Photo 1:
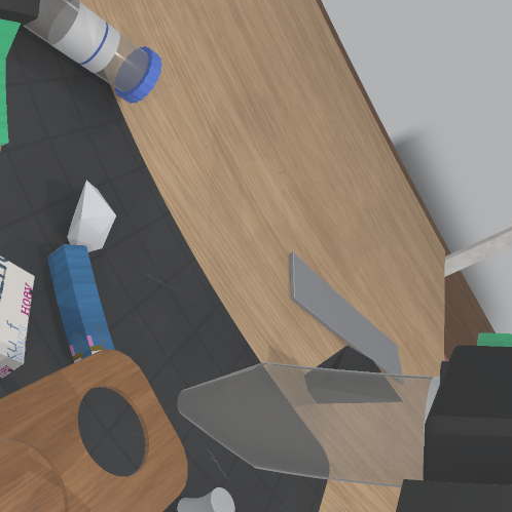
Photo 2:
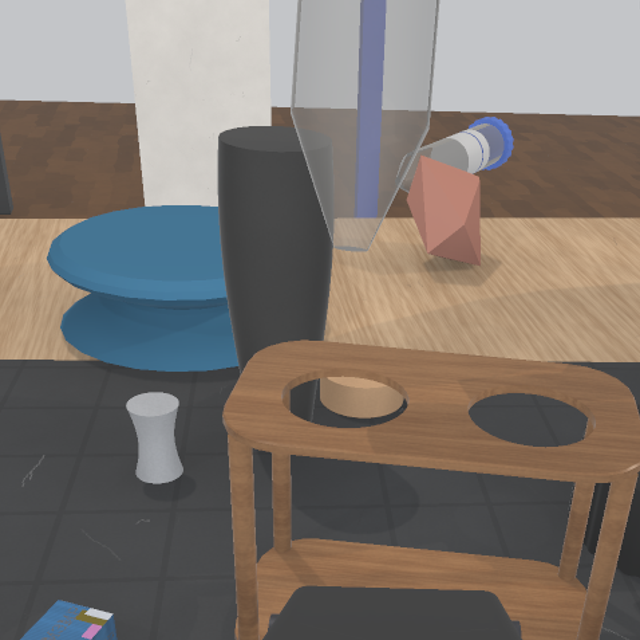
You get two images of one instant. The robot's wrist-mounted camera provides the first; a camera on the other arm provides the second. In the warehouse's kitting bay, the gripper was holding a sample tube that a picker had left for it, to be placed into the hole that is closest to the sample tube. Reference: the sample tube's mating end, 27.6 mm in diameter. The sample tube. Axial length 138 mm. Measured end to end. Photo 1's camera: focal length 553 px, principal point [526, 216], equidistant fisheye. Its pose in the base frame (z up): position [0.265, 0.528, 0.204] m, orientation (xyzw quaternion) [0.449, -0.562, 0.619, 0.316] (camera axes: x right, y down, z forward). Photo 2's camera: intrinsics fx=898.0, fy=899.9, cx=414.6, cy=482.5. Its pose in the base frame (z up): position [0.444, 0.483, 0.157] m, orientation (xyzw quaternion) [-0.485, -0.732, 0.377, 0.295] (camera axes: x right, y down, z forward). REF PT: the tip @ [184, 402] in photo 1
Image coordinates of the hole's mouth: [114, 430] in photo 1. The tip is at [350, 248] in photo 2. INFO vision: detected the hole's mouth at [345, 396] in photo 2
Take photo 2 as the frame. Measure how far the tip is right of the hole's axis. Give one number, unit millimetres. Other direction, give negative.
0.3
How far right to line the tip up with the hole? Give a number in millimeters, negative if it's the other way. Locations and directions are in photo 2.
-0.3
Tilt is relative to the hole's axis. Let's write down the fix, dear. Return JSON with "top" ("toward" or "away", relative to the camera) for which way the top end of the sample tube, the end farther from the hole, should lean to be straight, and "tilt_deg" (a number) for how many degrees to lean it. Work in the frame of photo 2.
{"top": "toward", "tilt_deg": 26.1}
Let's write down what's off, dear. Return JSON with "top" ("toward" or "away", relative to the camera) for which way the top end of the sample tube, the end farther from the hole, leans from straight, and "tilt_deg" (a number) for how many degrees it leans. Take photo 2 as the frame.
{"top": "away", "tilt_deg": 26.1}
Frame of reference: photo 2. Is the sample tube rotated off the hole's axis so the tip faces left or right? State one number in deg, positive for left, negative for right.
2.7
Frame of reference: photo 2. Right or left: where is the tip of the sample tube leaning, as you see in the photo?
left
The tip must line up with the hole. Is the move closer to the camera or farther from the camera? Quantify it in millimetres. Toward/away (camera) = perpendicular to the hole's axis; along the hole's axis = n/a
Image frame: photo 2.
farther, 0.1 mm
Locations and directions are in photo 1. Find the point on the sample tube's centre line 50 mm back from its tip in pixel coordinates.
[357, 427]
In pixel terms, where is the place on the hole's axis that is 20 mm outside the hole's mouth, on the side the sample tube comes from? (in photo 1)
[154, 414]
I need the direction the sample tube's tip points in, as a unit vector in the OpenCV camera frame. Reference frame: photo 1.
[-1.00, -0.03, -0.02]
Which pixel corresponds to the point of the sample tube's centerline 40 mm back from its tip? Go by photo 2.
[366, 41]
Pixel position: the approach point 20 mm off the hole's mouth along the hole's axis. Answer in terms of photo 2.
[347, 311]
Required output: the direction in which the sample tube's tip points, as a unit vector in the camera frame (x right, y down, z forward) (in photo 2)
[-0.08, 0.99, 0.12]
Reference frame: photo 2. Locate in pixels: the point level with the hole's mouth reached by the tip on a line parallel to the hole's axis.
[346, 396]
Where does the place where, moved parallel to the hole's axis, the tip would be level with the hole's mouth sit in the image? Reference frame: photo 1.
[114, 430]
